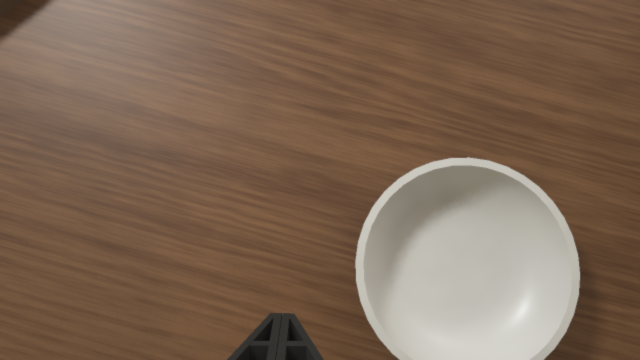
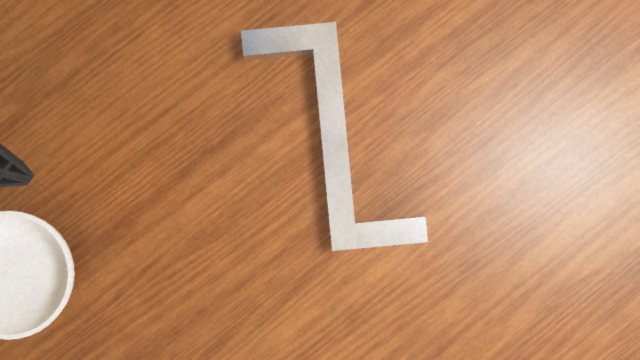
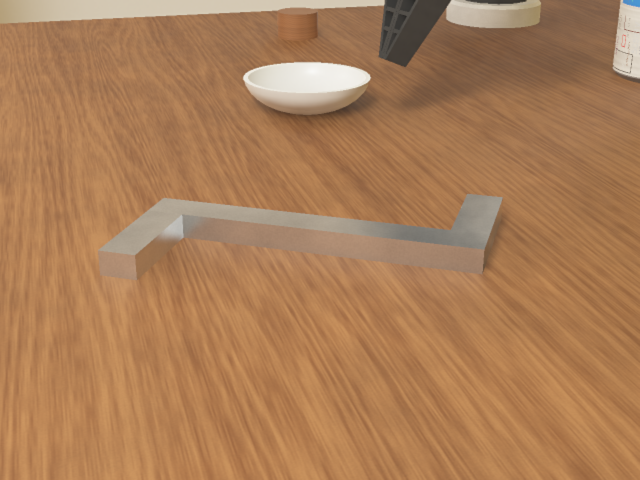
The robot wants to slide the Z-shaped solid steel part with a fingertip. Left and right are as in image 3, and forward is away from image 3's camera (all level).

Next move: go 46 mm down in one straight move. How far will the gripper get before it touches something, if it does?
About 40 mm
